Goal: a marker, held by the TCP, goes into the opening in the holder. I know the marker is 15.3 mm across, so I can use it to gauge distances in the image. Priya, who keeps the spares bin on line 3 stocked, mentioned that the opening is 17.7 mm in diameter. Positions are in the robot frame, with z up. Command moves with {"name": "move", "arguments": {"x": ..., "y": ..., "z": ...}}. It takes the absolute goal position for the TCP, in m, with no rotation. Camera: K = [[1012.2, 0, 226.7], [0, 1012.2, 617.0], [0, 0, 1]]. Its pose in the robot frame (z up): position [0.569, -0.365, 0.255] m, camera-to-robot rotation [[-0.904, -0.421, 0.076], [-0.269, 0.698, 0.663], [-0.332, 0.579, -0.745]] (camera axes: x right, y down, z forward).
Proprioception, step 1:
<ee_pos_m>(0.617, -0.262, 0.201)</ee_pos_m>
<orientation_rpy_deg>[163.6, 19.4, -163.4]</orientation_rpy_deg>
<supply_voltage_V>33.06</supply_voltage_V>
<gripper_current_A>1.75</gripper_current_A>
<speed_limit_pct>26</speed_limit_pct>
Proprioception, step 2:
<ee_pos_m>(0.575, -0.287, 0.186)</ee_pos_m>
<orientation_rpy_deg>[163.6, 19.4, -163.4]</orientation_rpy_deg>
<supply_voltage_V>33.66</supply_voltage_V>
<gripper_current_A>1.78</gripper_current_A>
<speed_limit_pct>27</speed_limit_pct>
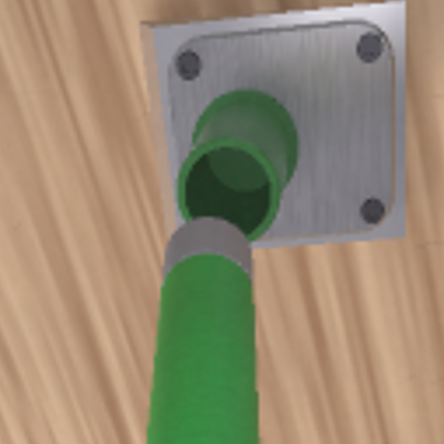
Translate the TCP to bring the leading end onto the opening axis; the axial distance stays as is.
{"name": "move", "arguments": {"x": 0.576, "y": -0.288, "z": 0.186}}

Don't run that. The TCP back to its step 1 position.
{"name": "move", "arguments": {"x": 0.617, "y": -0.262, "z": 0.201}}

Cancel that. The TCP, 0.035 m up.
{"name": "move", "arguments": {"x": 0.575, "y": -0.287, "z": 0.221}}
